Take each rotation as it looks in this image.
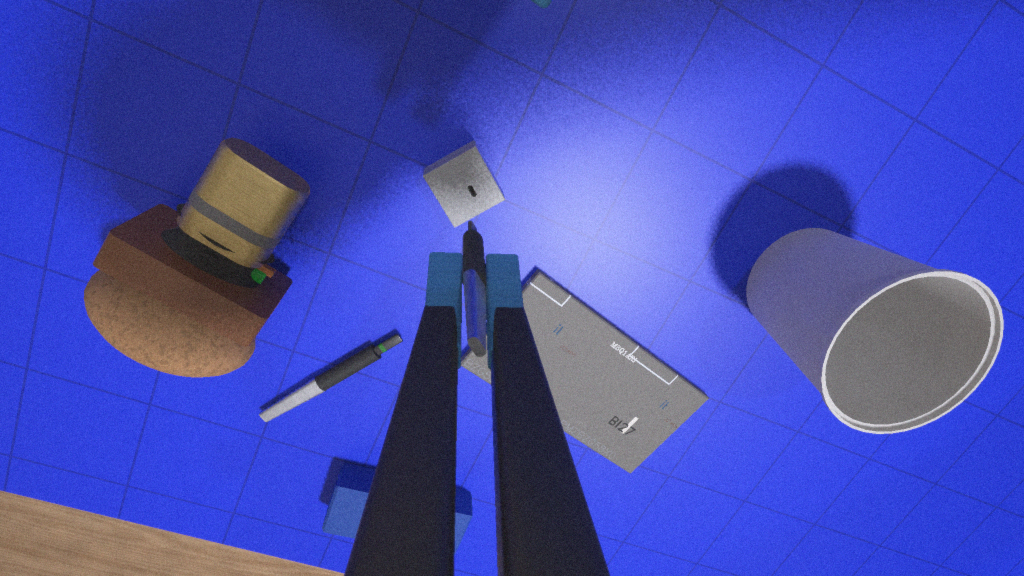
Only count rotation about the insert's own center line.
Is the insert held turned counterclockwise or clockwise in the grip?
Counterclockwise
